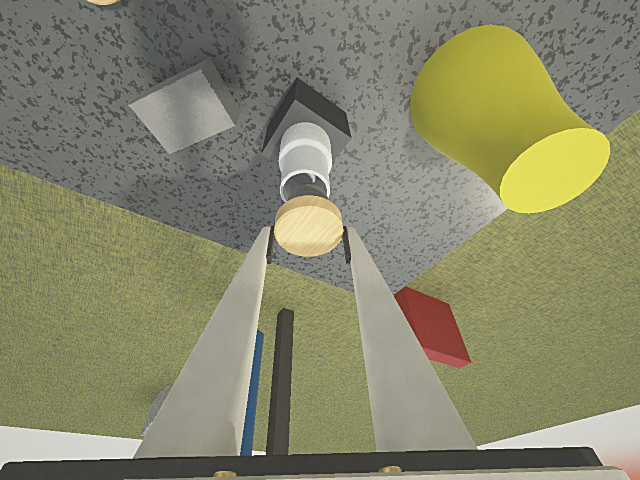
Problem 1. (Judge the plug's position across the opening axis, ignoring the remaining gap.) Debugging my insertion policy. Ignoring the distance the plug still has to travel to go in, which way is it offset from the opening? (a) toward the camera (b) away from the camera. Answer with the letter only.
b
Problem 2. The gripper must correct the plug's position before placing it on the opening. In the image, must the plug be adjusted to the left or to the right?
To the left
